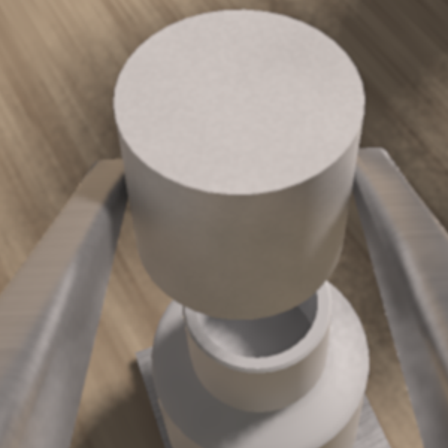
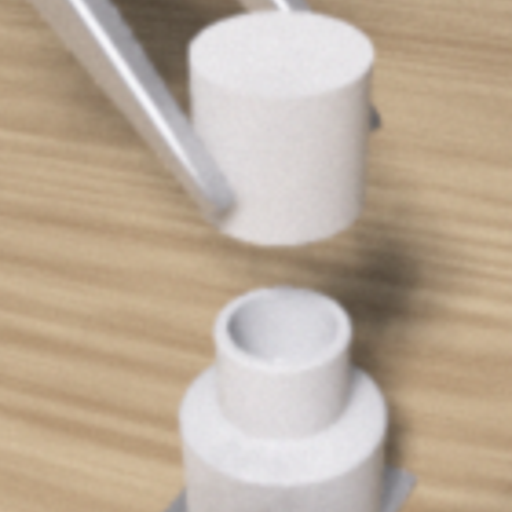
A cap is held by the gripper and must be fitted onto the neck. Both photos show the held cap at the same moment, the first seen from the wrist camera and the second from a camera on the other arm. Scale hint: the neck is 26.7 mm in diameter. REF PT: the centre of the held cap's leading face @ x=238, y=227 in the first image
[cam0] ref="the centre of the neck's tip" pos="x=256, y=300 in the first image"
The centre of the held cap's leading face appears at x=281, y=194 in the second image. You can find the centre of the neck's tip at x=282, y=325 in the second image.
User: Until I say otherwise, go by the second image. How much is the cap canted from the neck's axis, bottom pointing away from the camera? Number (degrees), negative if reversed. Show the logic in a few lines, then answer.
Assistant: Bottom at x=281, y=194
20 mm back along its center line: x=281, y=100
If it were straight, that would be at x=281, y=97
The difference has a component of 2.9 px nearer to the camera
At about 2.56 px/mm, that's 2.9 / 2.56 = 1.1 mm
Its top leans asin(1.1 / 20) = 3° that way, so its bottom points further from the camera
So: 3
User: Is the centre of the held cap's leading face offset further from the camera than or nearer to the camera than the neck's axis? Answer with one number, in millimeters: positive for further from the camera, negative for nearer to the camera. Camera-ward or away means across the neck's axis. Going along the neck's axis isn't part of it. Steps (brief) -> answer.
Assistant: The second image: bottom at x=281, y=194, neck at x=282, y=325
The first image: bottom at x=238, y=227, neck at x=256, y=300
Let g be the gap along the axis, d the offset away from the second image's camera, and s the offset to the right in the second image
s ≈ 0.0 mm
In the second image it looks 24.1 mm out along the axis: 0.79 g + 0.61 d = 24.1
In the first image it looks 10.8 mm out along the axis: 0.46 g - 0.65 d + 0.61 s = 10.8
Solving: g = 28.0 mm, d = 3.2 mm
So: 3.2
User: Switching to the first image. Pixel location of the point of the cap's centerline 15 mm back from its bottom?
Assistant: x=238, y=166
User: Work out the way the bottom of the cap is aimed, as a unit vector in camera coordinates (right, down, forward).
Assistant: [0.03, 0.65, 0.76]
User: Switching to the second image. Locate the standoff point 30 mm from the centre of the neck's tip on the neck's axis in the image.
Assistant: x=281, y=195
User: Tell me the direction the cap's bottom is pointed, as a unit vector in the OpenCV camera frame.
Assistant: [0.00, 0.83, 0.56]
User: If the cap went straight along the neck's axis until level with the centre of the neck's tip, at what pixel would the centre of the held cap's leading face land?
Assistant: x=282, y=316
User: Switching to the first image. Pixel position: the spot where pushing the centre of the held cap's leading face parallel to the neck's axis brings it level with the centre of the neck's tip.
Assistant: x=244, y=312
